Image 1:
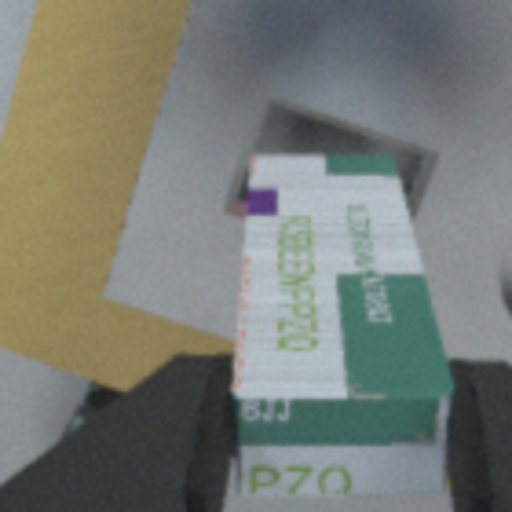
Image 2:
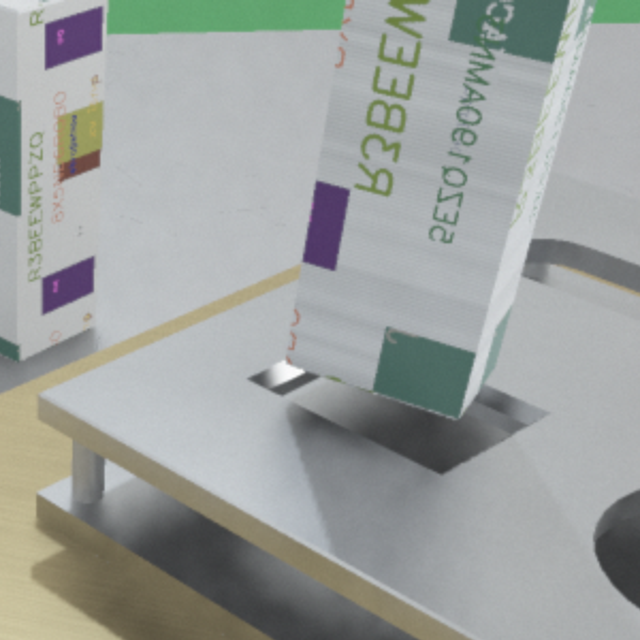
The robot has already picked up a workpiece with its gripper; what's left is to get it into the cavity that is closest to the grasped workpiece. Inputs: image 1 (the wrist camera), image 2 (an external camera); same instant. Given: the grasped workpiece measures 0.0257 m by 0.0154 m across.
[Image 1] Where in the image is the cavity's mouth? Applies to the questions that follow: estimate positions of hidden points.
(329,183)
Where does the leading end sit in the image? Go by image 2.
(388,369)
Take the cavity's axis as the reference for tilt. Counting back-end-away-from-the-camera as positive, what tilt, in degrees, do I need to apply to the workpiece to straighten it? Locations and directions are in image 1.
-2 degrees
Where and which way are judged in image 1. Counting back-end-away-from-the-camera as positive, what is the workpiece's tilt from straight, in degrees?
2 degrees
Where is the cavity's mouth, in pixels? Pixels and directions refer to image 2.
(395,395)
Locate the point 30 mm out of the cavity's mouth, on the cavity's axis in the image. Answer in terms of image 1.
(326,242)
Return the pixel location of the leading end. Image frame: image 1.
(321,193)
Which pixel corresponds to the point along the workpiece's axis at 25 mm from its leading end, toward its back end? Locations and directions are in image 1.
(326,250)
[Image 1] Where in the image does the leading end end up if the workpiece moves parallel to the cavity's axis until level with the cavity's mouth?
(322,186)
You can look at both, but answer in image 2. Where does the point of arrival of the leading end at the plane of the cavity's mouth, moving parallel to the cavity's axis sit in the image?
(384,395)
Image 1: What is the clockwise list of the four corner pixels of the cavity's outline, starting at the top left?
(268,105), (427,159), (388,257), (234,206)
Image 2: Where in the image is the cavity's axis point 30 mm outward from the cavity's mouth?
(430,196)
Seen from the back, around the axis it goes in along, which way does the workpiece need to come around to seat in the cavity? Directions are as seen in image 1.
Clockwise
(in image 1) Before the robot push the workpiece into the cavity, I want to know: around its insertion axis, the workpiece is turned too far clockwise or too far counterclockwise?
Too far counterclockwise
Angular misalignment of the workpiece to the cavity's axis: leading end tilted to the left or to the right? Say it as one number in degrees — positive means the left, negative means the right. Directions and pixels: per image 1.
3
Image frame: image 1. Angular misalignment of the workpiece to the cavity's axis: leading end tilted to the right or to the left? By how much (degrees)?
3° left
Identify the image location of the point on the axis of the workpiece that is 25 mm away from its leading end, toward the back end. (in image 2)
(425,207)
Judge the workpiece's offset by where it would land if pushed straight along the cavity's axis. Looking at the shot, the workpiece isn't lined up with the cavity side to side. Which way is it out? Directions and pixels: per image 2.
Left
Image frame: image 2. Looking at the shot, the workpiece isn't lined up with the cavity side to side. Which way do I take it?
Right
